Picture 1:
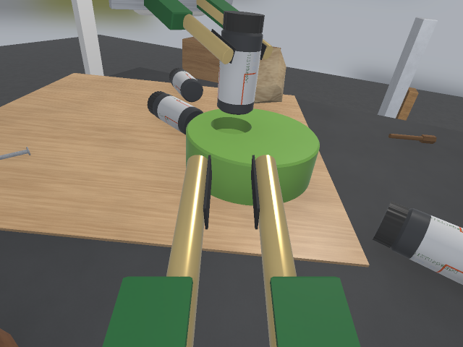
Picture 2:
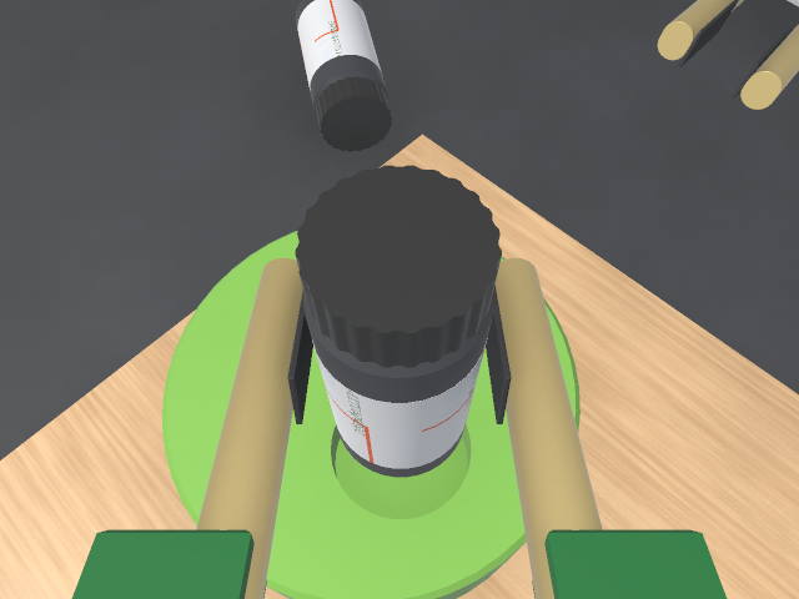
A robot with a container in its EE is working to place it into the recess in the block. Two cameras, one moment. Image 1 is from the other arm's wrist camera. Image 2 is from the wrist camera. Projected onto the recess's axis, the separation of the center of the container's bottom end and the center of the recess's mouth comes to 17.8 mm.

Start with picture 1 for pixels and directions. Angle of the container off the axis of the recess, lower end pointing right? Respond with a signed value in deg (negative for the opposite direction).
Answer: 0
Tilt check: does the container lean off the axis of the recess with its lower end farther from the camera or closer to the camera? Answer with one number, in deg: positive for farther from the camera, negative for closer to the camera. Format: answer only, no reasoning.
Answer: 0
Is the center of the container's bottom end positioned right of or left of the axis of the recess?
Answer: right
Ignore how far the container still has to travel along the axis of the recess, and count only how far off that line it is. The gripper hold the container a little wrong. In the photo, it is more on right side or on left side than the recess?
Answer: Right side
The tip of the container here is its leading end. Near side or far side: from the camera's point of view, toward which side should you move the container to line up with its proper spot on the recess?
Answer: Far side
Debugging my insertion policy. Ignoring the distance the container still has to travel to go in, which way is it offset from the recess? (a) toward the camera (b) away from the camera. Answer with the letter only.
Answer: a
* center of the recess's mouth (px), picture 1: x=231, y=125
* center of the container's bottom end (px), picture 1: x=234, y=108
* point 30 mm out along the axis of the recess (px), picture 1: x=234, y=94
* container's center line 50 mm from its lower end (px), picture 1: x=240, y=51
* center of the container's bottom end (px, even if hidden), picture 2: x=400, y=414
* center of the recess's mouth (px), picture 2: x=400, y=446
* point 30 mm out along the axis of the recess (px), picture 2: x=399, y=409
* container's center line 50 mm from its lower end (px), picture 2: x=399, y=326
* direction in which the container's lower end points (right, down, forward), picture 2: [0.01, 0.51, 0.86]
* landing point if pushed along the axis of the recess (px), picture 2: x=401, y=435
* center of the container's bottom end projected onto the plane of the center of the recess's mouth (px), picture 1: x=233, y=126
